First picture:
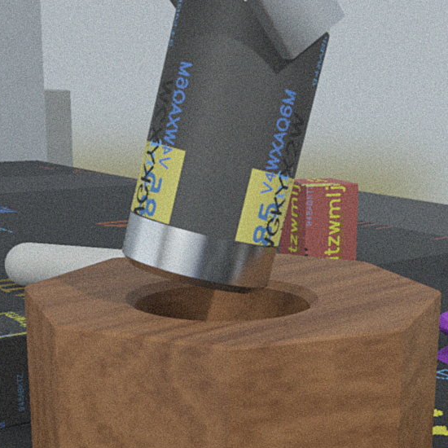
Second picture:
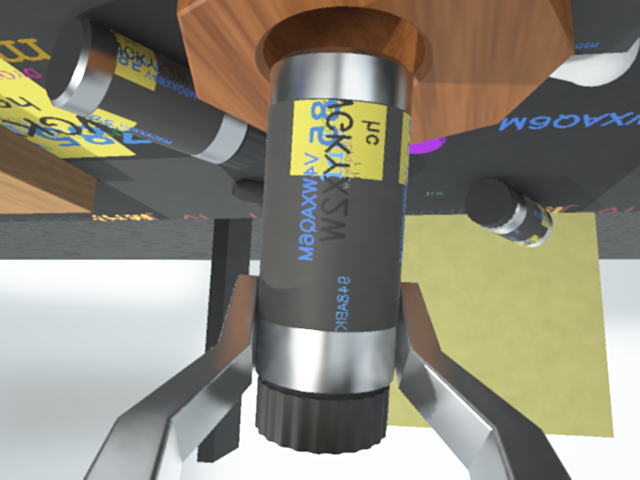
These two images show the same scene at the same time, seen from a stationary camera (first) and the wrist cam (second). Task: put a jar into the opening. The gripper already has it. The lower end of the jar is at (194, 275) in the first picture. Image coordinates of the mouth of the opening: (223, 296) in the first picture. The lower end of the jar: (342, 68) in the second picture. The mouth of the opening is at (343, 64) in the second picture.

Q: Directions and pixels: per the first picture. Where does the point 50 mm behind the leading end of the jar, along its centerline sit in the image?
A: (243, 65)

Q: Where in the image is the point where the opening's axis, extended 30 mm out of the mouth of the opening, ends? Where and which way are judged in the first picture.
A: (223, 172)

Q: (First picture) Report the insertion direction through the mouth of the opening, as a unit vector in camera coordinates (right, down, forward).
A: [-0.03, 0.97, 0.24]

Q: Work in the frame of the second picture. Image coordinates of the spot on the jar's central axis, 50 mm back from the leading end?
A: (330, 271)

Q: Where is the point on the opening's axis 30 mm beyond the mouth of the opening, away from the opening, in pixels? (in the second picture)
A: (341, 172)

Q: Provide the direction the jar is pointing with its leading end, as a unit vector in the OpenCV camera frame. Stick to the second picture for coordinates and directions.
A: [0.06, -1.00, -0.03]

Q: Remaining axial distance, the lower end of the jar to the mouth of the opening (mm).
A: 6.0 mm

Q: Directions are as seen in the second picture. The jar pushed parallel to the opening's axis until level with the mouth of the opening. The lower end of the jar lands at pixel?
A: (342, 46)

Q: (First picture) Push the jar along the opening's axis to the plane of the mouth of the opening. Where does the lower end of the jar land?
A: (194, 300)

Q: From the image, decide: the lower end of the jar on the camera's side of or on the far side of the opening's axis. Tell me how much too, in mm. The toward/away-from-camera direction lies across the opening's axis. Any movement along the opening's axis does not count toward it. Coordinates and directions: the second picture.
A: camera's side, 7.9 mm

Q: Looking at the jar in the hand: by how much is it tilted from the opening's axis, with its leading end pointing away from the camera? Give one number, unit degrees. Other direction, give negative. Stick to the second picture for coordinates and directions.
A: -14

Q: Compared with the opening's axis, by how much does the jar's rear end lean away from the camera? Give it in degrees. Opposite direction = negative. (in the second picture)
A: 14

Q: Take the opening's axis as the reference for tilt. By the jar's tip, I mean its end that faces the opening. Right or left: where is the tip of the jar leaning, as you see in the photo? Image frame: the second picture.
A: right

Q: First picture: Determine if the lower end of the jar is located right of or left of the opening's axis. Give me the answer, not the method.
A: left

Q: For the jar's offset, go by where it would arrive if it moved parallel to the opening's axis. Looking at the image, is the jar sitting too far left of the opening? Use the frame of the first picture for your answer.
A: Yes

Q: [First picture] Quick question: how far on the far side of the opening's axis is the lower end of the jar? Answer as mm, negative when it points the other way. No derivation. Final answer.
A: -3.9

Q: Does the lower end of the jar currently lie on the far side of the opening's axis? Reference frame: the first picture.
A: no
